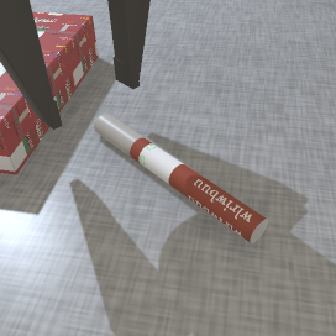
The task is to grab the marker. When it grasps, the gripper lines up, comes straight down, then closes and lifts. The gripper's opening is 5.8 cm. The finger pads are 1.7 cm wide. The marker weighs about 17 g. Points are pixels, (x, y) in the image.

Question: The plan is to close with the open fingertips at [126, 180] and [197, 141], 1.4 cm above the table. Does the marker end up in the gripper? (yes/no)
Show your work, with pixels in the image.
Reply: Way in: clear.
The fingers overlap it by 0.3 cm from their tips.
They meet a corner or a slope.
That's too steep for friction to hold.
Answer: no
